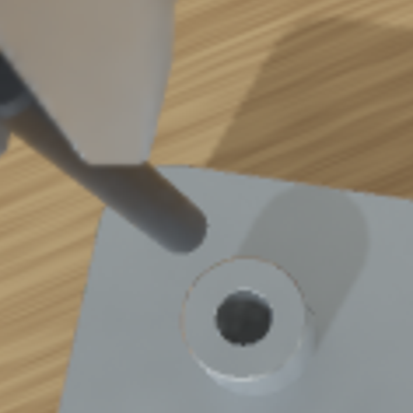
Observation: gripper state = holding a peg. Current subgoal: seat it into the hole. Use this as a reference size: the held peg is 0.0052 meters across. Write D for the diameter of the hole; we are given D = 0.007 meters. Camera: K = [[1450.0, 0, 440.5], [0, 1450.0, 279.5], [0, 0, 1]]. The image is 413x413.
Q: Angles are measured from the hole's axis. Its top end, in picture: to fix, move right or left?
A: right
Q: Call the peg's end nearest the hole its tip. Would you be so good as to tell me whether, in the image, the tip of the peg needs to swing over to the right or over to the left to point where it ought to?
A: It needs to swing 8° over to the left.
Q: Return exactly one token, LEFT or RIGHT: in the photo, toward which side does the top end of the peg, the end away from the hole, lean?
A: LEFT
